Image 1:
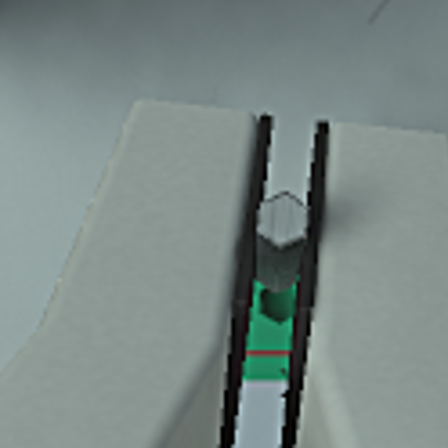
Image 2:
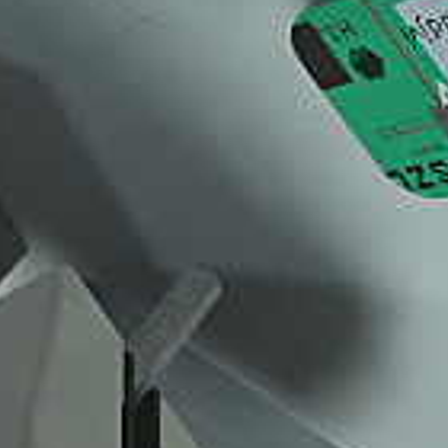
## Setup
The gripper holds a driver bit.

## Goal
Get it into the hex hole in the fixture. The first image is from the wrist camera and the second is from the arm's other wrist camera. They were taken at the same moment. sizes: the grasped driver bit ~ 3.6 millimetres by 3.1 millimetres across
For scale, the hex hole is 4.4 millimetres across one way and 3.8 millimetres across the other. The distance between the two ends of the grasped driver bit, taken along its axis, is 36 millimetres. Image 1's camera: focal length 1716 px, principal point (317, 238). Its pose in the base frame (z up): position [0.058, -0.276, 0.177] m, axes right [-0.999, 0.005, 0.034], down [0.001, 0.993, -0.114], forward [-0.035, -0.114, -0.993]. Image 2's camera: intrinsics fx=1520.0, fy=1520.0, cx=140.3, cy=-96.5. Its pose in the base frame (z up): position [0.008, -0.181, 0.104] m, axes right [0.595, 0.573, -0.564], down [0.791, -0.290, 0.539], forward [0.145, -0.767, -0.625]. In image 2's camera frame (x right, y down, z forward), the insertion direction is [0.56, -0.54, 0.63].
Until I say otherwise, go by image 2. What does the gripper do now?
Roll the driver bit 7° anticlockwise, as seen from its back end. Then push it straight in.
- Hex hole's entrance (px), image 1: (279, 301)
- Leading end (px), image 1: (277, 272)
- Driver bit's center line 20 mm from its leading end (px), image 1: (280, 246)
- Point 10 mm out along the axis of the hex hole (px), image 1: (281, 293)
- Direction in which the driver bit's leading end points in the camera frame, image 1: [-0.03, 0.11, 0.99]
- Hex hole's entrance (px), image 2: (365, 63)
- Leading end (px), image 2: (205, 278)
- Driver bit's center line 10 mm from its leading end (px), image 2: (140, 362)
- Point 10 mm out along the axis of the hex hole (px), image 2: (316, 127)
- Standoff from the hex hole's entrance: 30.1 mm
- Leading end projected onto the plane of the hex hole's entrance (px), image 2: (368, 68)
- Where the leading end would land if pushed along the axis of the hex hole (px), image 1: (273, 301)
